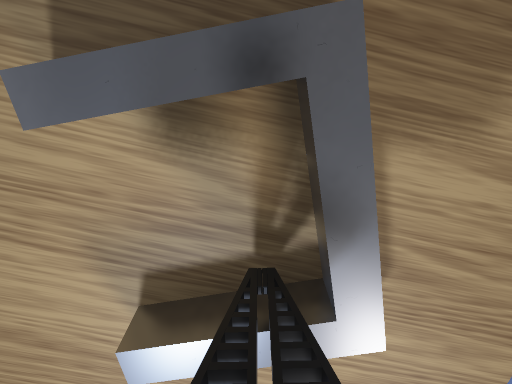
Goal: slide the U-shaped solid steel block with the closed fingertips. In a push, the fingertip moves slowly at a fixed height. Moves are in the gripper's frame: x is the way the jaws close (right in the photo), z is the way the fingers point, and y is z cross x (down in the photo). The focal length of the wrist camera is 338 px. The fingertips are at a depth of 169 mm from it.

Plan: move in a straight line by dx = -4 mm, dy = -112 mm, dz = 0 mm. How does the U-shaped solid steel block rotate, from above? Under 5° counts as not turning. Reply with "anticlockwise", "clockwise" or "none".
none
